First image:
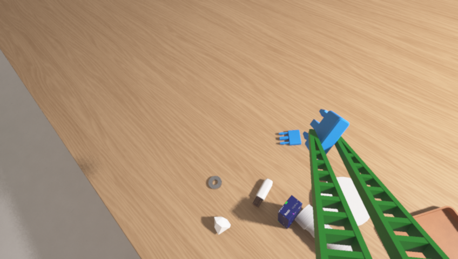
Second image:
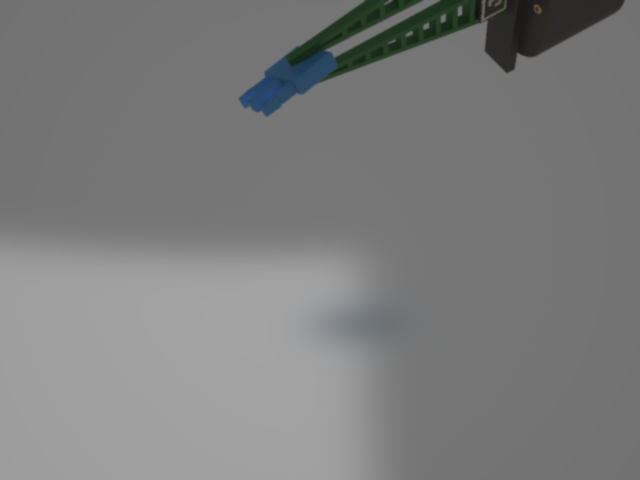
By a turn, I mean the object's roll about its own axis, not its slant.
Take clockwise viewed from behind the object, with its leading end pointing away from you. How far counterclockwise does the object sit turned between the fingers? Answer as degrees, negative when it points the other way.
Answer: -26
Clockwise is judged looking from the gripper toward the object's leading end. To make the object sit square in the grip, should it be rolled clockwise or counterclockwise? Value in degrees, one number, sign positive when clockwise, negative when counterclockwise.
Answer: -26
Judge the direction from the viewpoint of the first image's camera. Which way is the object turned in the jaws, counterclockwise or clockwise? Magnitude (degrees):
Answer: Clockwise, 26°
